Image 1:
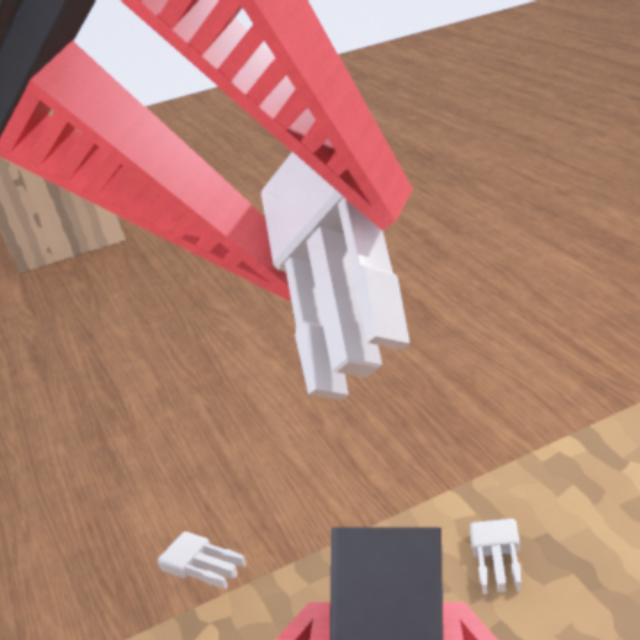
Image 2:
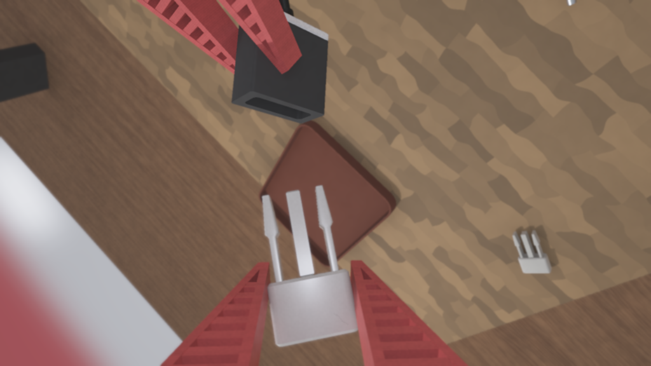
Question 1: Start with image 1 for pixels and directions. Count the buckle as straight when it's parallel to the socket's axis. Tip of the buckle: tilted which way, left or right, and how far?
11° to the right
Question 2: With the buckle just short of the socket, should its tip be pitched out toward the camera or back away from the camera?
Back away from the camera
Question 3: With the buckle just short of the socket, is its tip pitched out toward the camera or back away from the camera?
Out toward the camera
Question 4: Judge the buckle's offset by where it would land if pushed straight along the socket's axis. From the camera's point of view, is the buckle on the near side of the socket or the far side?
The far side.
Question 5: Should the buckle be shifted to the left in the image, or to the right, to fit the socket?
It should be shifted to the right.
